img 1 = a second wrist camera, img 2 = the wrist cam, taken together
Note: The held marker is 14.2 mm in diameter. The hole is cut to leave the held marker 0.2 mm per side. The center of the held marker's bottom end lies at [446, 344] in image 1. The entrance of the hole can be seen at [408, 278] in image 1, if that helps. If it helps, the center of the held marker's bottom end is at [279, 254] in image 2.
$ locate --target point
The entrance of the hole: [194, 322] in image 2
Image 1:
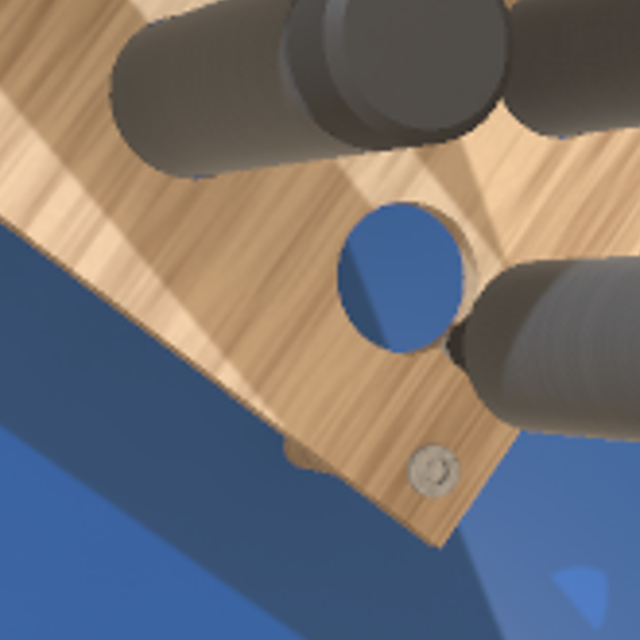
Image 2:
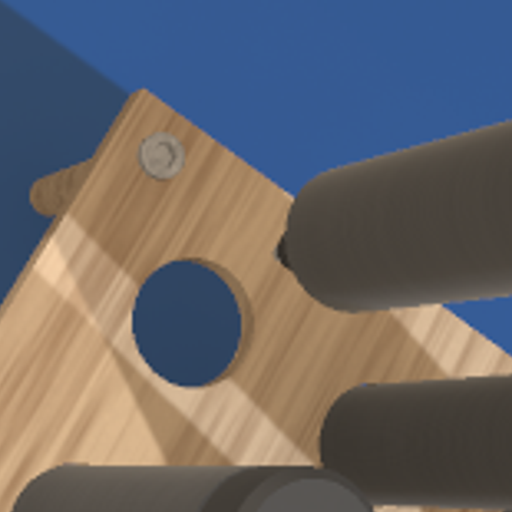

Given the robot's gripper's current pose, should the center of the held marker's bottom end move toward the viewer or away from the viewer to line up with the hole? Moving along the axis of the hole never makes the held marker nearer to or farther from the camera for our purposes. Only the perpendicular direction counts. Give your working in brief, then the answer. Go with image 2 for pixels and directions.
Image 2: leading end at [279, 254], hole at [194, 322]
Image 1: leading end at [446, 344], hole at [408, 278]
Let g be the gap along the axis, d the offset away from image 2's camera, and s the offset downward in image 2
s ≈ -5.6 mm
In image 2 it looks 9.8 mm out along the axis: 0.4 g + 0.92 d + 0.03 s = 9.8
In image 1 it looks 3.2 mm out along the axis: 0.37 g - 0.92 d - 0.08 s = 3.2
Solving: g = 16.5 mm, d = 3.7 mm
Answer: Toward
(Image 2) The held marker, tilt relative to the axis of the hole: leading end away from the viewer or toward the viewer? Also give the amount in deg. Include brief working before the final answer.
If it were straight, the held marker would be seen about 26° from end-on
It's seen about 24° from end-on
Its tail end leans 26 - 24 = 2° toward the viewer, so its leading end points away from the viewer
Answer: Away, 2°
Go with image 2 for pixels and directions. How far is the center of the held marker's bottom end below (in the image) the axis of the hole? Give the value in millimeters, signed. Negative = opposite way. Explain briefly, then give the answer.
Leading end at [279, 254], hole at [194, 322]
Gap along the axis ≈ 16.6 mm
Pushed straight in, it lands at [214, 267]
Its miss has a component of 50.2 px toward the top of the picture
Scale that way ≈ 8.97 px/mm
Offset = 50.2 / 8.97 = 5.6 mm
Answer: -5.6
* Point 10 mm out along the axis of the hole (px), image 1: [449, 278]
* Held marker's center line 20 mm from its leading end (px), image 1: [552, 347]
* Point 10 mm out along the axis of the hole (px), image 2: [231, 316]
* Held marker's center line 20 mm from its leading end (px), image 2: [361, 238]
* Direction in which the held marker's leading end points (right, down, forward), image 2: [-0.50, 0.04, 0.87]
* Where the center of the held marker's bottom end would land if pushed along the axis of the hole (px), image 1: [379, 340]
